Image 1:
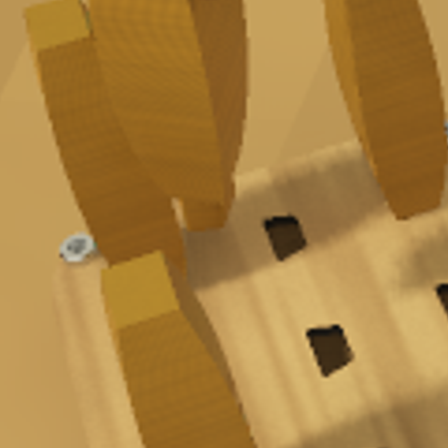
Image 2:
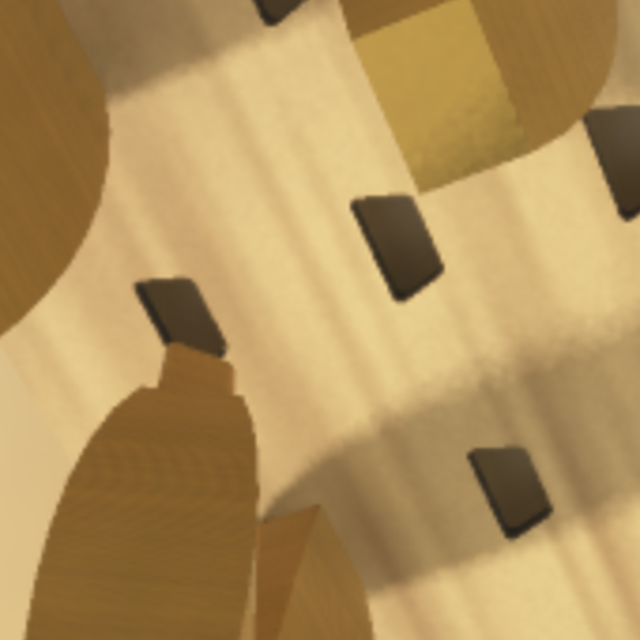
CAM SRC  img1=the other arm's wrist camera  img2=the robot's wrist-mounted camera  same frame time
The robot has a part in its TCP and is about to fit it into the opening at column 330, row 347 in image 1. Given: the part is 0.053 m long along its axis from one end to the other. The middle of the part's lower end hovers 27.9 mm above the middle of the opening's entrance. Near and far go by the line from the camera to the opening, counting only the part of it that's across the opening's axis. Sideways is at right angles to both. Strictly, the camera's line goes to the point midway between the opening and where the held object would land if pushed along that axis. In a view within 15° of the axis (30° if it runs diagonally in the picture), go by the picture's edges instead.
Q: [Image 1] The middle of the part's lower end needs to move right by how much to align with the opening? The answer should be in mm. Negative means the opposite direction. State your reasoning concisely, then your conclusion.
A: Tip at (213, 207), opening at (330, 347)
Gap along the axis ≈ 27.9 mm
Pushed straight in, it lands at (259, 345)
Its miss has a component of 67.8 px left
Scale that way ≈ 7.46 px/mm
Offset = 67.8 / 7.46 = 9.1 mm
Answer: 9.1
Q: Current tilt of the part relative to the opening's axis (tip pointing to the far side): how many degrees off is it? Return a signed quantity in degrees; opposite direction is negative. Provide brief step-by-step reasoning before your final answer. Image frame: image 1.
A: If it were straight, the part would be seen about 45° from end-on
It's seen about 41° from end-on
Its tail end leans 45 - 41 = 4° to the near side, so its tip points to the far side
Answer: 4
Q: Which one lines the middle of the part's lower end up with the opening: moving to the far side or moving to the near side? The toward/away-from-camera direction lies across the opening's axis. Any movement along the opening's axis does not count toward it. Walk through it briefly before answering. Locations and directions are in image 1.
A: Image 1: tip at (213, 207), opening at (330, 347)
Image 2: tip at (200, 401), opening at (400, 243)
Let g be the gap along the axis, d the offset away from image 1's camera, and s the offset to the right in image 1
s ≈ -9.1 mm
In image 1 it looks 20.3 mm out along the axis: 0.63 g + 0.78 d + 0.03 s = 20.3
In image 2 it looks 13.6 mm out along the axis: 0.41 g - 0.73 d - 0.55 s = 13.6
Solving: g = 27.9 mm, d = 3.9 mm
Answer: Near side
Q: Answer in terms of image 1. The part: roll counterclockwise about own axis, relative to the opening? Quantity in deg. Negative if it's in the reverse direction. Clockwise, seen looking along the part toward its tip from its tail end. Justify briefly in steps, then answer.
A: Across its tip, its midline runs from (194, 205) to (231, 209)
Matched to the opening, that would run from (194, 212) to (231, 202)
So it's rolled about 29° clockwise
Answer: -29
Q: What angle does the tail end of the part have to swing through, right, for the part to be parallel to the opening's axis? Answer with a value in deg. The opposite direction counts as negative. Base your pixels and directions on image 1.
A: -4
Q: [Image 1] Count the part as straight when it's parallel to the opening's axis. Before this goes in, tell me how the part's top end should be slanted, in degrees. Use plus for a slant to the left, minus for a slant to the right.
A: +4°
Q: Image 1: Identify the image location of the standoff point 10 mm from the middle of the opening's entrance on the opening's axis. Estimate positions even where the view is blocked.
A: (318, 301)
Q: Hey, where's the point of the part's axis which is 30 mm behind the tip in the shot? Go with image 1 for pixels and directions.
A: (173, 26)
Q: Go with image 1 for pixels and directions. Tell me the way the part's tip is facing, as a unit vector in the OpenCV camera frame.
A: [-0.05, 0.58, 0.81]
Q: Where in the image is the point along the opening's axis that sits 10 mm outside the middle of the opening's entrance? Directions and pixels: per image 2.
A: (383, 300)
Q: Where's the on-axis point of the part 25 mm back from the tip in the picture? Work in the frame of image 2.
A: (157, 623)
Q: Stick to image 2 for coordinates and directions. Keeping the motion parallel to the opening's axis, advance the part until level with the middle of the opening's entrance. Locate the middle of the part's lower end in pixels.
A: (271, 230)
